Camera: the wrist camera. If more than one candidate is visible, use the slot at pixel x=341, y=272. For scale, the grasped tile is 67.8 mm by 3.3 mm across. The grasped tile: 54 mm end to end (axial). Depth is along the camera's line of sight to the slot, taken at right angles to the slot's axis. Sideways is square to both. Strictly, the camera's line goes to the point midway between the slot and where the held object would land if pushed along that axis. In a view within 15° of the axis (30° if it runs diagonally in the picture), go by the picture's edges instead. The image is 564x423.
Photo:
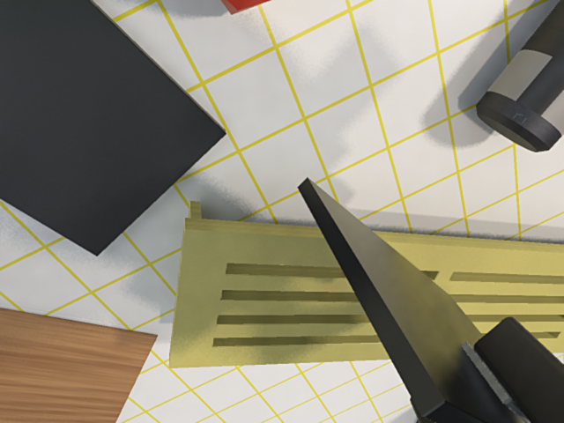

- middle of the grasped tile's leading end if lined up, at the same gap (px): (350, 289)
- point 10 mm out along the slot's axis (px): (353, 295)
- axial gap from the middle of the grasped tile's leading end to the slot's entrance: 0.0074 m
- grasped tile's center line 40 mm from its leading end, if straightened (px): (482, 377)
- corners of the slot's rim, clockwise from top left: (227, 263), (439, 271), (434, 280), (225, 274)
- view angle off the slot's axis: 44.9 degrees
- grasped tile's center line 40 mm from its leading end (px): (482, 381)
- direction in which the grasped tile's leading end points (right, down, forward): [-0.23, -0.53, 0.82]
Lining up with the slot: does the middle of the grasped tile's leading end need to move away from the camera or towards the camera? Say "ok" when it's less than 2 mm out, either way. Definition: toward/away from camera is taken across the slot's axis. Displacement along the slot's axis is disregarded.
away
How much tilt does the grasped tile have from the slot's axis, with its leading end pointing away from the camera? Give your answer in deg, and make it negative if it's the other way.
-2.1
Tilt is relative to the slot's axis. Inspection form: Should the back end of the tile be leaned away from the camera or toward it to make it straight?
The back end should be leaned 2.1° toward the camera.
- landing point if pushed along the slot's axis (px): (374, 234)
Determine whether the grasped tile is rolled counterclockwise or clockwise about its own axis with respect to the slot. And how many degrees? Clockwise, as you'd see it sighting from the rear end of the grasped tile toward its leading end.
clockwise, 31.6 degrees
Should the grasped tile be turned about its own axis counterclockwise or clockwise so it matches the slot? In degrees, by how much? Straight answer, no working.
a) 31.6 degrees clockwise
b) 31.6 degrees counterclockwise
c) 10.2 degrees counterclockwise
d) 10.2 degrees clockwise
b
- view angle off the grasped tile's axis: 47.4 degrees
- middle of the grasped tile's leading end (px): (385, 249)
